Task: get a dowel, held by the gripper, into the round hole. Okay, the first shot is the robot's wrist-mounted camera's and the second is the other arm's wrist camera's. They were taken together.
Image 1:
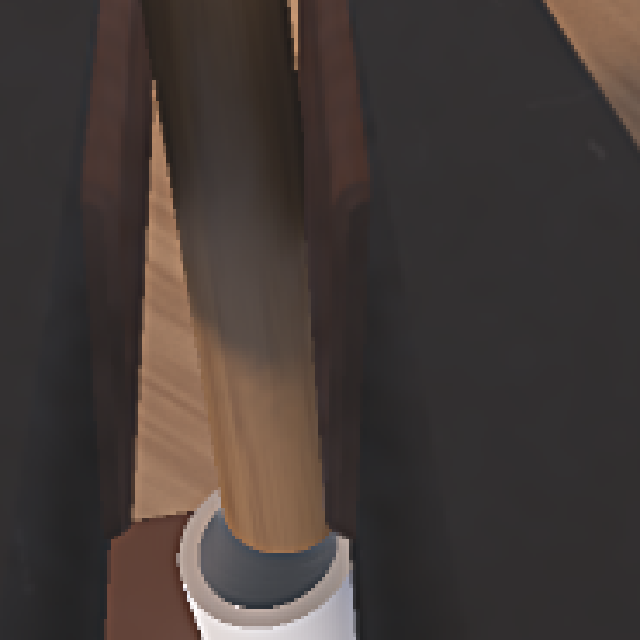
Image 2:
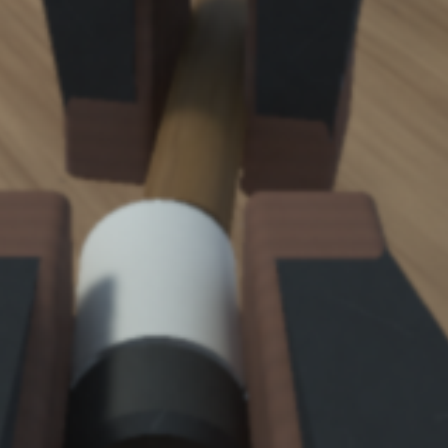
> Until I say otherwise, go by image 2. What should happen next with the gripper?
Tilt the dowel's back end 7 deg left, pivoting on its tip. Shift the dowel 2 mm left. Then slide it straight in.
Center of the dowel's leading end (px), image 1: (282, 501)
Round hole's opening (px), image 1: (267, 544)
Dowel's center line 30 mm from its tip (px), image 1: (226, 86)
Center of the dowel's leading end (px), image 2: (180, 243)
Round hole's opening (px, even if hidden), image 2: (157, 268)
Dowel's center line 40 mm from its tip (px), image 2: (222, 34)
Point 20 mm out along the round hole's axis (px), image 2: (158, 141)
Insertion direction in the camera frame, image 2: [-0.01, 0.50, -0.87]
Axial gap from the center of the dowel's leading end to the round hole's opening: 3 mm
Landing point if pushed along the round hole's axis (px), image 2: (181, 268)
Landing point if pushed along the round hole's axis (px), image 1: (294, 540)

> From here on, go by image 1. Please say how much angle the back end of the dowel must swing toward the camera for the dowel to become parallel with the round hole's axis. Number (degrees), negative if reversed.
-2

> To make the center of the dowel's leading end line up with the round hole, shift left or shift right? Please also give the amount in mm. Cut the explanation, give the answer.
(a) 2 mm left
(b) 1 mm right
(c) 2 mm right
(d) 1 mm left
a
